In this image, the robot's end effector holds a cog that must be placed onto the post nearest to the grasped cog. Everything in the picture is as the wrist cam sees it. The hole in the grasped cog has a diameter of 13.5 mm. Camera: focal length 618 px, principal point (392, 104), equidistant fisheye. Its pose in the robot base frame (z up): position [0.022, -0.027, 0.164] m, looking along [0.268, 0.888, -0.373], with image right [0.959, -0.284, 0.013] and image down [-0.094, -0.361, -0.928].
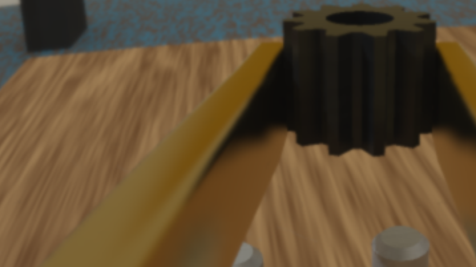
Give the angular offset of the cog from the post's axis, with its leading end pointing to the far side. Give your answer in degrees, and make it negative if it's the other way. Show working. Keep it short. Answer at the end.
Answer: If it were straight, the cog would be seen about 66° from end-on
It's seen about 68° from end-on
Its upper end leans 68 - 66 = 2° to the far side, so its leading end points to the near side
Answer: -2
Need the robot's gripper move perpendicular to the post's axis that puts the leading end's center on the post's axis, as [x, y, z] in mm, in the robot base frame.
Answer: [8.1, -4.4, 0.0]
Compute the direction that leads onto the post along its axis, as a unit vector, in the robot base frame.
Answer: [0.00, 0.00, -1.00]
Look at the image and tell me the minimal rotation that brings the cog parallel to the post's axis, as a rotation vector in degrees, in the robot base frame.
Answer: [1, -1, 0]
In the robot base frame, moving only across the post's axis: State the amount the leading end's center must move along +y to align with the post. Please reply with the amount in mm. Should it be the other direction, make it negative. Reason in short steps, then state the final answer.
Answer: Move right ≈ 9.0 mm, along [0.96, -0.27, 0.00]
Move to the far side ≈ -2.1 mm, along [0.27, 0.96, 0.00]
y: 9.0 × -0.27 + -2.1 × 0.96 = -4.4 mm
Answer: -4.4
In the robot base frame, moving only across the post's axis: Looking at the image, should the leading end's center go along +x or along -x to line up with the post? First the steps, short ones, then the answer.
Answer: Move right ≈ 9.0 mm, along [0.96, -0.27, 0.00]
Move to the far side ≈ -2.1 mm, along [0.27, 0.96, 0.00]
x: 9.0 × 0.96 + -2.1 × 0.27 = 8.1 mm
Answer: +x
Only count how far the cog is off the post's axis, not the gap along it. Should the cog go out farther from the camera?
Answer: No
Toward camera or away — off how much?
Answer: 2.1 mm away from the camera.
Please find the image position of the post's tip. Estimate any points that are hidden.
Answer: (400, 236)
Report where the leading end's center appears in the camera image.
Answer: (359, 126)
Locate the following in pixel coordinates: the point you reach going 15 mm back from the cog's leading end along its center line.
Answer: (359, 57)
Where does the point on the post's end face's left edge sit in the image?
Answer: (380, 236)
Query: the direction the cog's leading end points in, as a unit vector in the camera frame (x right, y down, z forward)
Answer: [-0.02, 0.94, 0.35]
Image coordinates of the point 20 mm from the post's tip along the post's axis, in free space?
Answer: (402, 157)
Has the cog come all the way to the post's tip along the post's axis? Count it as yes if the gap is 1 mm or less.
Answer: No
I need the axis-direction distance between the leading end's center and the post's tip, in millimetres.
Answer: 26.0
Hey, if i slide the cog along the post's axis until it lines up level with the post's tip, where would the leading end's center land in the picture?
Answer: (360, 231)
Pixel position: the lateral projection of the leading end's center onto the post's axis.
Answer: (403, 131)
